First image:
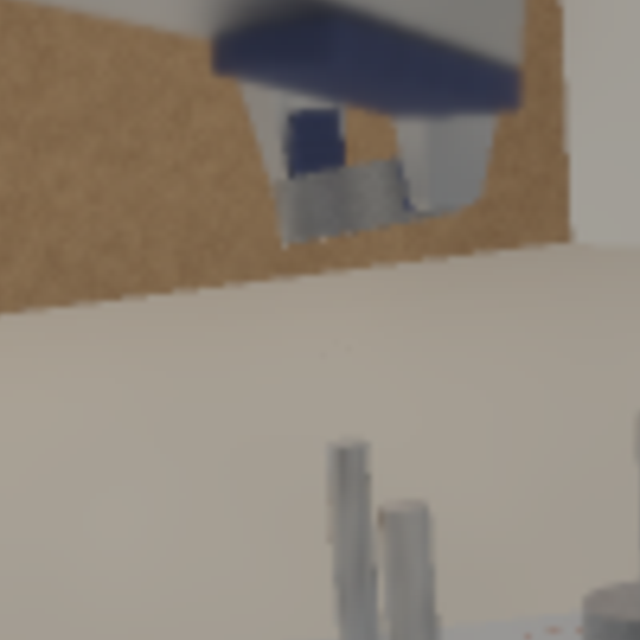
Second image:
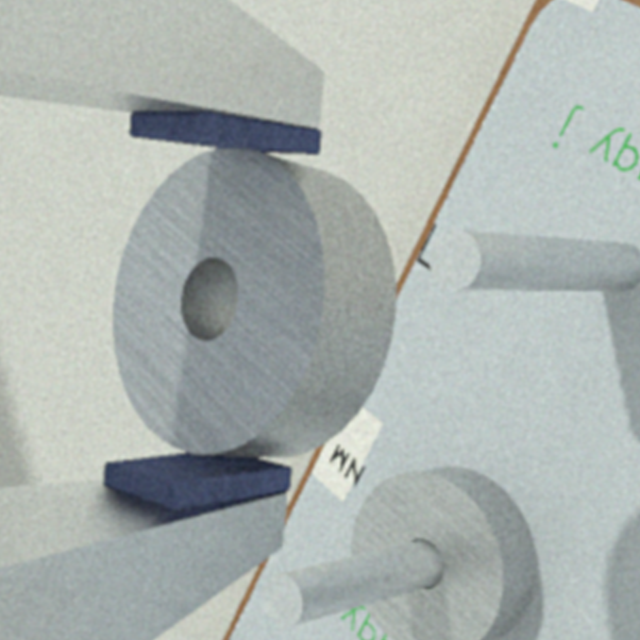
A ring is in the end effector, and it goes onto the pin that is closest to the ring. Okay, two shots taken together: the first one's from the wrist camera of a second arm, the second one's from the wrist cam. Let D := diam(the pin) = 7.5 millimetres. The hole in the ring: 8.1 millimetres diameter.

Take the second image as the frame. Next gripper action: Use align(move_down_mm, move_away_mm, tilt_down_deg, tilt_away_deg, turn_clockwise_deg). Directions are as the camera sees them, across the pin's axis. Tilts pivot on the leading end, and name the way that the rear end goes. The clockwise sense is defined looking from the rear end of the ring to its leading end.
align(-6.1, 3.6, 7, -2, 0)
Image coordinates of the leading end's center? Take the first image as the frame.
[369, 229]
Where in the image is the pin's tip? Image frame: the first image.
[345, 443]
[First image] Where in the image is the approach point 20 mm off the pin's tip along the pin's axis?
[336, 326]
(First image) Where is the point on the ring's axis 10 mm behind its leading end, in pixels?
[359, 168]
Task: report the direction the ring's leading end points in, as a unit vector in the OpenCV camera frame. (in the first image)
[0.18, 0.97, 0.17]
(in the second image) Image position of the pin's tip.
[454, 259]
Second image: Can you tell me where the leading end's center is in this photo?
[282, 311]
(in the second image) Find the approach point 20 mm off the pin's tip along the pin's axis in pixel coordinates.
[353, 255]
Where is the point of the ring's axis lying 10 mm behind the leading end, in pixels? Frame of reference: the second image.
[210, 299]
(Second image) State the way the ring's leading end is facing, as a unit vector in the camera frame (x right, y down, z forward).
[0.73, 0.12, 0.67]
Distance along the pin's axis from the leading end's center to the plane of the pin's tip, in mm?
35.9 mm
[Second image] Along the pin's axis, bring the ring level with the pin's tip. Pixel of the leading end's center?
[478, 309]
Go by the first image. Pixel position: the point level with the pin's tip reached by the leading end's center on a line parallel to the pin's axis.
[384, 443]
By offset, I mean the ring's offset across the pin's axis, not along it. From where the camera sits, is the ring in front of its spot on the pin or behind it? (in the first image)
in front
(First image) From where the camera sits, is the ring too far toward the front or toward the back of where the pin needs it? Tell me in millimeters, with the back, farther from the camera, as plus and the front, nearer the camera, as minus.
-2.5 mm
